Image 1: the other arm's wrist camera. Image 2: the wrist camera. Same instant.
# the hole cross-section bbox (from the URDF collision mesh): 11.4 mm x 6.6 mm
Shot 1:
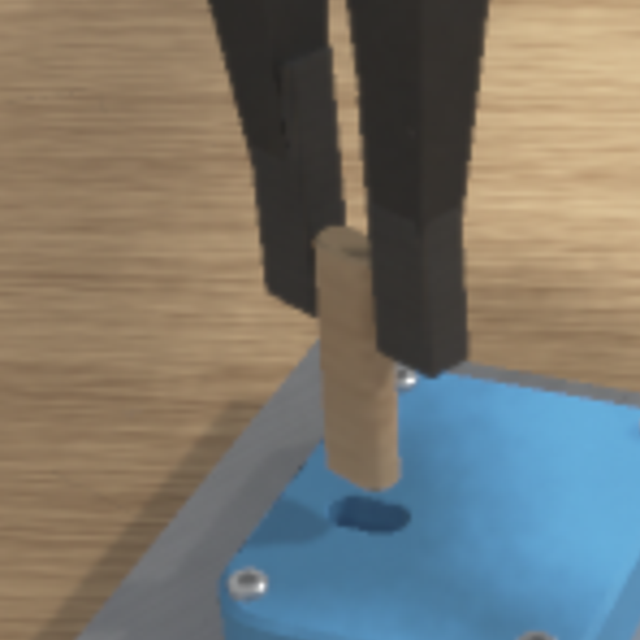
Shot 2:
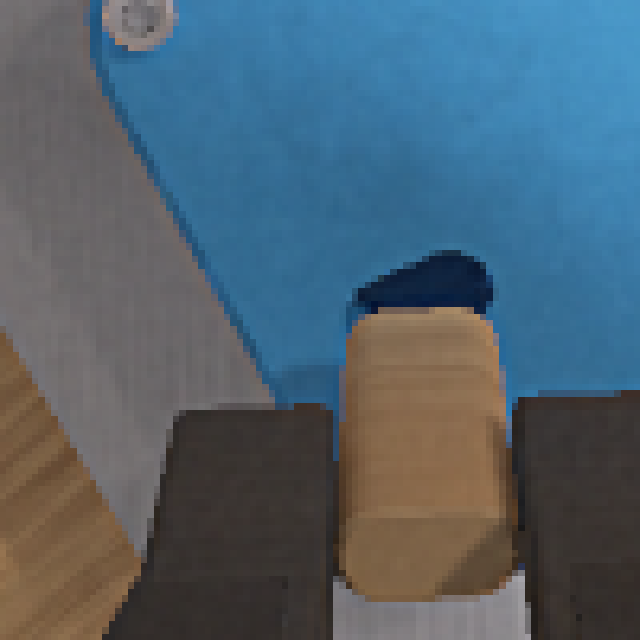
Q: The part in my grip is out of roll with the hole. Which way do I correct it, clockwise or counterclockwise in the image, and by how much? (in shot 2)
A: Counterclockwise, by 24°.

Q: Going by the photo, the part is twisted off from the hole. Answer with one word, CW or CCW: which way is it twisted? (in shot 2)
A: CW

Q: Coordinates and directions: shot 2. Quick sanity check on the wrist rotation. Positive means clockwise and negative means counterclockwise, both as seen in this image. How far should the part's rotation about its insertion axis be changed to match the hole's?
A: -24°

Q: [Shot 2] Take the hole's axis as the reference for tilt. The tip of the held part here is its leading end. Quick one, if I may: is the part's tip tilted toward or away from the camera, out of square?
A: Away

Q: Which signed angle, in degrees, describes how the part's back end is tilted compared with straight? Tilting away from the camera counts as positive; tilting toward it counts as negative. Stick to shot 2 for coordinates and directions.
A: -3°

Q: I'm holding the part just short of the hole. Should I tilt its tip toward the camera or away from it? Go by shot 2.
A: Toward the camera.
